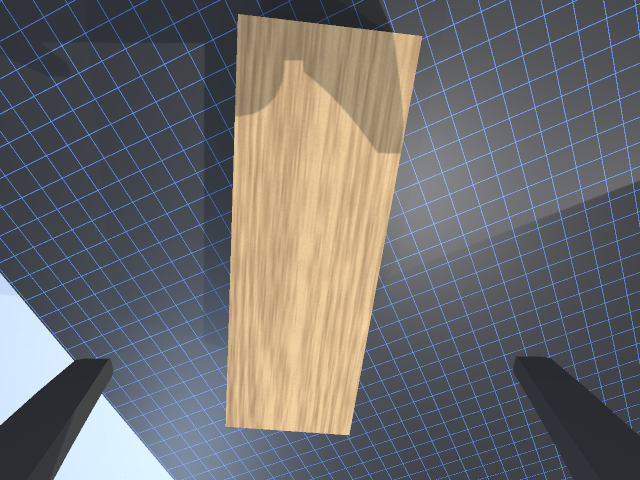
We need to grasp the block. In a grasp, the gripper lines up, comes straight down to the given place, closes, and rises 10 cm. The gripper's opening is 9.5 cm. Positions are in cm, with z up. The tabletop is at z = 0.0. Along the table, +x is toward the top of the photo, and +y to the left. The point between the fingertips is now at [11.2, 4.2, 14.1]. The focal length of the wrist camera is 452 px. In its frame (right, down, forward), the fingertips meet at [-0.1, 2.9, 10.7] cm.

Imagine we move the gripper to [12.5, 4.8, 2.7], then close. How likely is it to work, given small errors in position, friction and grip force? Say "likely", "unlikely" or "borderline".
likely

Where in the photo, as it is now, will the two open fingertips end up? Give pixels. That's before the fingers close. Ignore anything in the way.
[196, 173] and [405, 174]

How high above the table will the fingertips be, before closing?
2.7 cm

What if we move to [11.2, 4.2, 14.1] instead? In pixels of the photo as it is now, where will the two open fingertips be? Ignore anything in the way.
[112, 363] and [513, 361]

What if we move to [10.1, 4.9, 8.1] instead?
[164, 279] and [424, 279]

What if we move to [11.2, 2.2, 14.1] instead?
[198, 364] and [598, 362]
